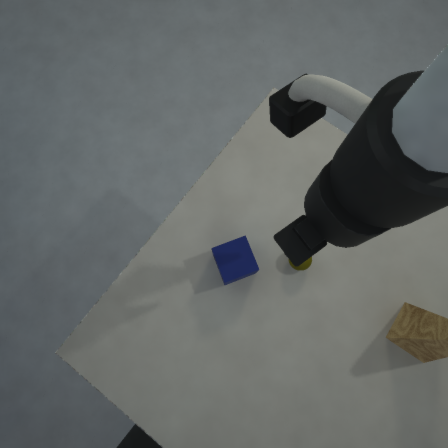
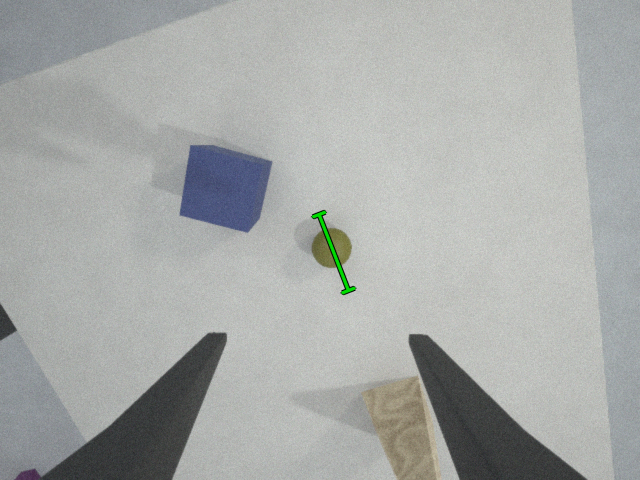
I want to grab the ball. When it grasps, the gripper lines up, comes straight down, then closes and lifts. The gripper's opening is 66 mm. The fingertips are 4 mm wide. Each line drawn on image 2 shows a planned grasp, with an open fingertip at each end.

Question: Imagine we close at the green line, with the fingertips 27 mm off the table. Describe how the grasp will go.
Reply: It slips out of the fingers as they lift.
